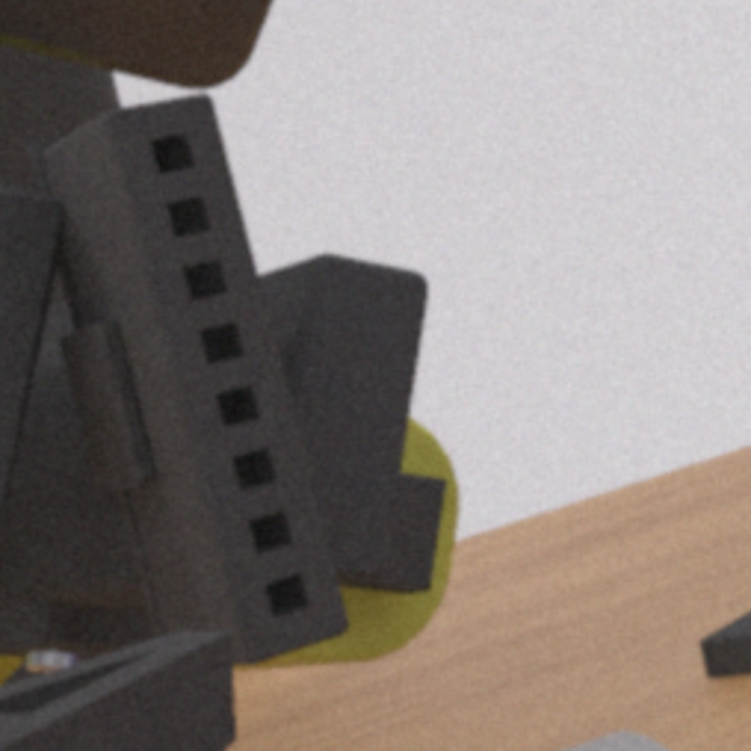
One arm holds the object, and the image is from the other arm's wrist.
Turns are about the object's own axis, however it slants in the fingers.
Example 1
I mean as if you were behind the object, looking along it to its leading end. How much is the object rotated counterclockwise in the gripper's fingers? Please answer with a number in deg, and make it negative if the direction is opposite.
-24.5
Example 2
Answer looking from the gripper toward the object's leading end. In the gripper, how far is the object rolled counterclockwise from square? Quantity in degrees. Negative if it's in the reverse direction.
-24.5
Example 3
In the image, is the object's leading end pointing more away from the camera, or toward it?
toward
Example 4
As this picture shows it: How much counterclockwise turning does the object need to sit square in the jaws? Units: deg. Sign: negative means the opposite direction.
-24.5
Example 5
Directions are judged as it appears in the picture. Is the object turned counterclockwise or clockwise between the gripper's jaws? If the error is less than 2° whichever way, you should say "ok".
counterclockwise
